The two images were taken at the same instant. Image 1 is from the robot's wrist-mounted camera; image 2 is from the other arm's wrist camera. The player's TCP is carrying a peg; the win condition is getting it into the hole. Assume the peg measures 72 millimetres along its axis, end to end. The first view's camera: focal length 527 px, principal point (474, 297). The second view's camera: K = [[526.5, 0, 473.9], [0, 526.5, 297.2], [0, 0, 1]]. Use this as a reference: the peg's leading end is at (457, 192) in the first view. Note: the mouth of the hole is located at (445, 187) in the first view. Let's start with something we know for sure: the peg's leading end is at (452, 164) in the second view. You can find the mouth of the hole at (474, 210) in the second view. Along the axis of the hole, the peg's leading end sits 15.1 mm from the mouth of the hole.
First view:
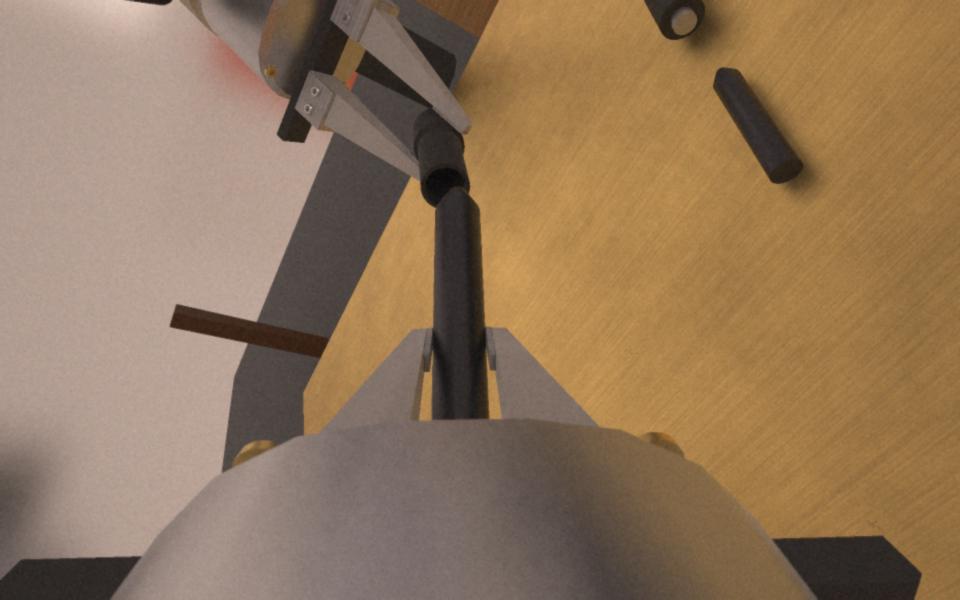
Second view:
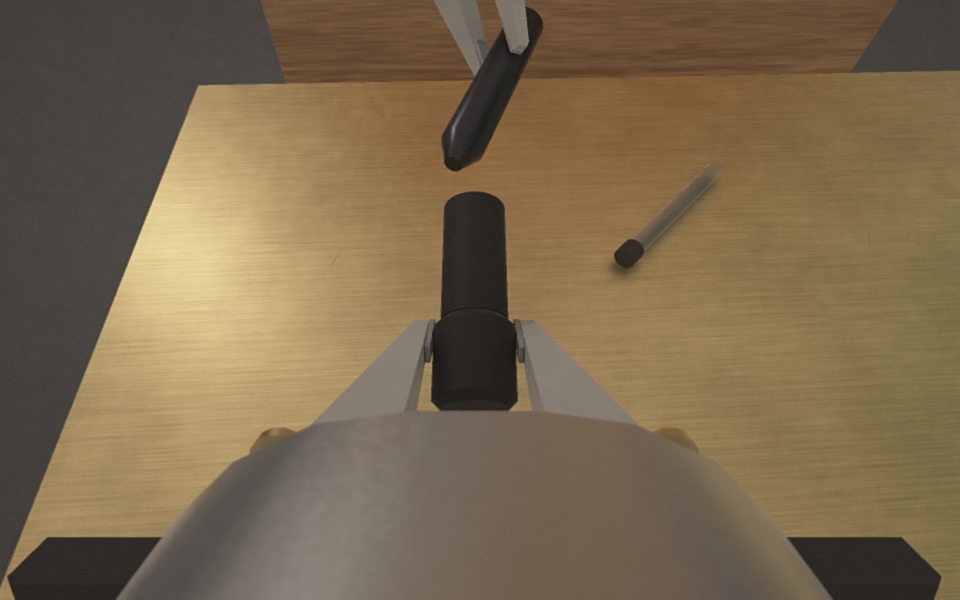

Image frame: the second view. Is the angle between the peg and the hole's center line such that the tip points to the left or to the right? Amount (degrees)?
19 degrees left

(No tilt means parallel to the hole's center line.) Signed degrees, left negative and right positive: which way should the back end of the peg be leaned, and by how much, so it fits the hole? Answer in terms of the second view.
-19°

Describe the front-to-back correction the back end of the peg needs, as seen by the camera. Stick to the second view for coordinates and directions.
Leaning toward the camera

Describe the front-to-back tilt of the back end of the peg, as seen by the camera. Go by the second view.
Leaning away from the camera
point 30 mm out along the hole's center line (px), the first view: (452, 235)
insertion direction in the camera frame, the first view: [-0.11, -0.60, 0.79]
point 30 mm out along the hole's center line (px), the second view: (474, 124)
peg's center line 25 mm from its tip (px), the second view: (481, 108)
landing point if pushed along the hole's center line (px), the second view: (451, 209)
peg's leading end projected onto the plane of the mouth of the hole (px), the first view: (453, 171)
